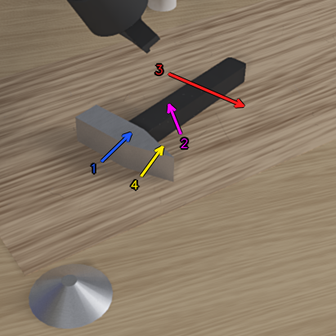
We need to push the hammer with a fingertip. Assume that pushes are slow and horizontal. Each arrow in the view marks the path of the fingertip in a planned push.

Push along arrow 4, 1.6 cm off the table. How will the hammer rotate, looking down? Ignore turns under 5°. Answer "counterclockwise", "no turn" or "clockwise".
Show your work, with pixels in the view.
The push goes from (141, 175) to (162, 147).
In the view, it goes mostly up.
The center of mass is at (127, 136).
The push's line passes right of the center of mass.
Pushing up, right of the center of mass, turns it counterclockwise.
Answer: counterclockwise
